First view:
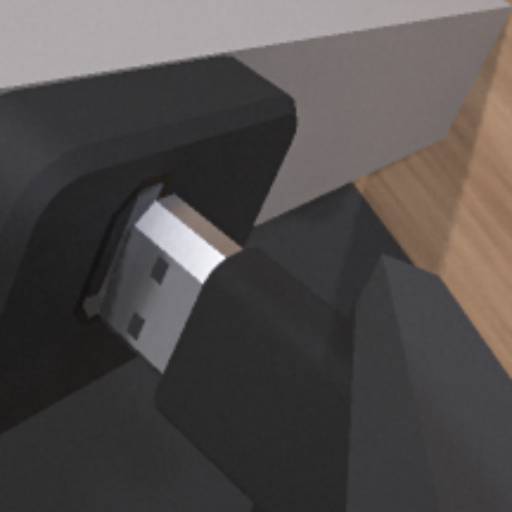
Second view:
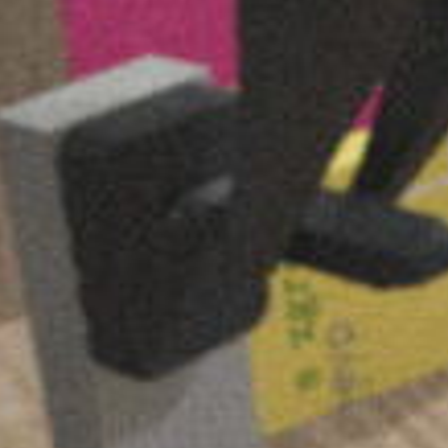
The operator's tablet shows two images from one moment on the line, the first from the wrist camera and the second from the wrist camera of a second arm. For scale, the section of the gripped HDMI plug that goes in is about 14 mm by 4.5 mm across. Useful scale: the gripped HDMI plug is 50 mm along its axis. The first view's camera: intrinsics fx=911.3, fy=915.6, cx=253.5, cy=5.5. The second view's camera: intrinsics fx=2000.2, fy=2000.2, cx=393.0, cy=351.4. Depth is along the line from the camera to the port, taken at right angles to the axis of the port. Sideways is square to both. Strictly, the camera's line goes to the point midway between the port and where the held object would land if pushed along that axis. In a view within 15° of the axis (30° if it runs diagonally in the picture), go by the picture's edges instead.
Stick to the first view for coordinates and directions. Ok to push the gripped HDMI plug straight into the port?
Yes. It's lined up and straight, so slide it straight in.
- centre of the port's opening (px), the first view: (119, 253)
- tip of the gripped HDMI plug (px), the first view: (130, 261)
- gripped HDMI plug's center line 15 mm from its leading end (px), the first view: (254, 369)
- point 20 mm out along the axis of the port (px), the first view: (285, 400)
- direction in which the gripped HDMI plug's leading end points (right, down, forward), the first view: [-0.75, -0.47, 0.46]
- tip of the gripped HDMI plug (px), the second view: (210, 196)
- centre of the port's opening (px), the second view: (203, 195)
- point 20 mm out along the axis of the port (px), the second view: (289, 219)
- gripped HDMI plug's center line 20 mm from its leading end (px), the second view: (296, 221)
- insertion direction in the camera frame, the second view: [-0.72, -0.24, 0.65]
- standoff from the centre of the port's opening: 1 mm
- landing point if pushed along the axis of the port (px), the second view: (204, 194)
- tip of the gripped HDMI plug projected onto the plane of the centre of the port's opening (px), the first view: (119, 251)
